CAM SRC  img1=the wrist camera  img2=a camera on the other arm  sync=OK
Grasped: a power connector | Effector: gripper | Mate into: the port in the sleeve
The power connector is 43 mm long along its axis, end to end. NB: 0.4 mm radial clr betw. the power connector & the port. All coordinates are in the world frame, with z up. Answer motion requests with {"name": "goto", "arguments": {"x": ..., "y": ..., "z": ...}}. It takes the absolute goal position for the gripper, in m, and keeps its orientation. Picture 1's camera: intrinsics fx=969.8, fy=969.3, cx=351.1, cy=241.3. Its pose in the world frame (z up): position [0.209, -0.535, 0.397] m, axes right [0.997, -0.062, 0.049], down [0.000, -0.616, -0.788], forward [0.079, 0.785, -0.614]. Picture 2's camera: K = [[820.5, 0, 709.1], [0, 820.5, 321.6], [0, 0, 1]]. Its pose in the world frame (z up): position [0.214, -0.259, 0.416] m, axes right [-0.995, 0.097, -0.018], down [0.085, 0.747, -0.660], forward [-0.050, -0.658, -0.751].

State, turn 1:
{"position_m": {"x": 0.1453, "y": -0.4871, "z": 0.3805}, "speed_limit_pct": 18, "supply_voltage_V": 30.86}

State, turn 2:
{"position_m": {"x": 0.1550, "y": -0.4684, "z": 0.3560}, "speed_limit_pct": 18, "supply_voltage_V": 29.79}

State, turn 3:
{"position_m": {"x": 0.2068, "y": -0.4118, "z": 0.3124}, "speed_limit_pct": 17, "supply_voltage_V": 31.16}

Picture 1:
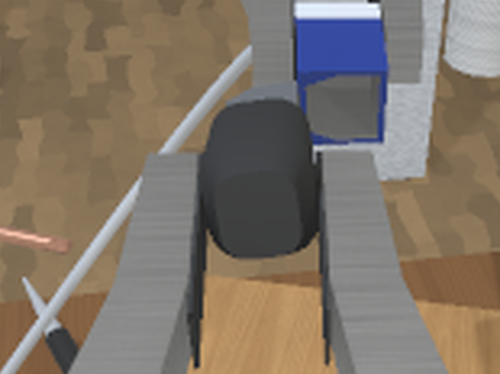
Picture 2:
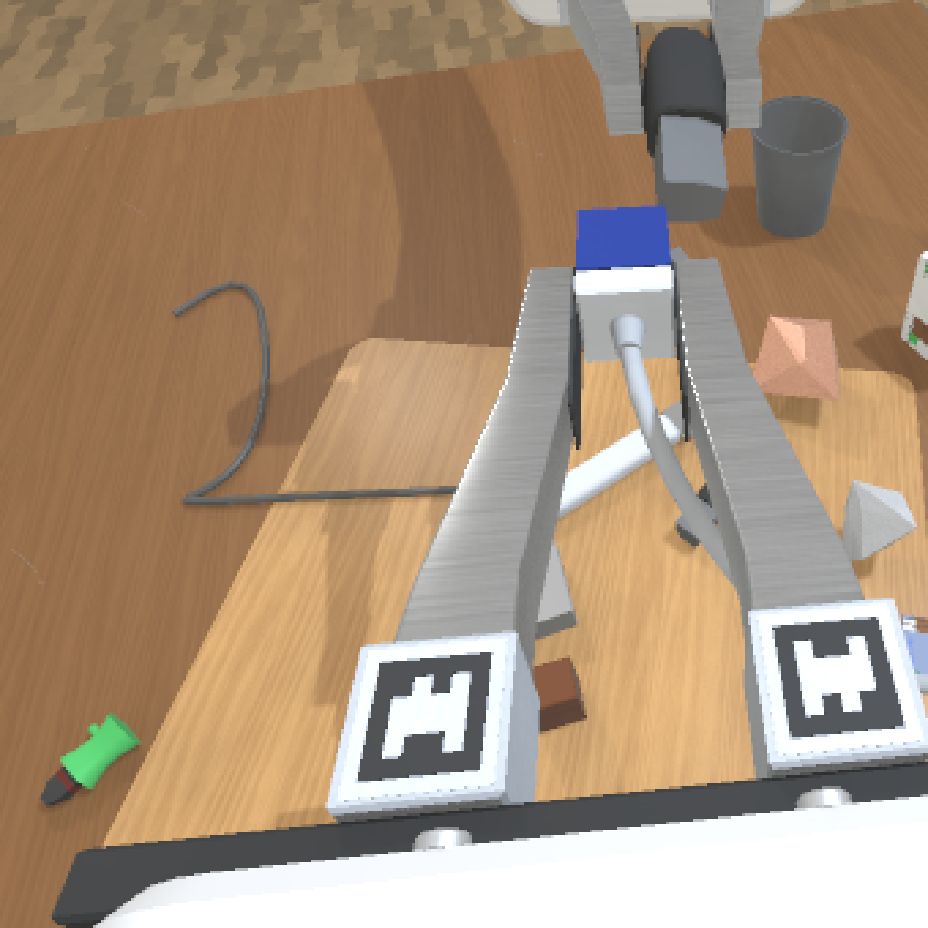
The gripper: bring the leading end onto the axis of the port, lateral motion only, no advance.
{"name": "goto", "arguments": {"x": 0.2208, "y": -0.4116, "z": 0.3099}}

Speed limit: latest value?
17%

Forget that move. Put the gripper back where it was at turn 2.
{"name": "goto", "arguments": {"x": 0.1550, "y": -0.4684, "z": 0.3560}}
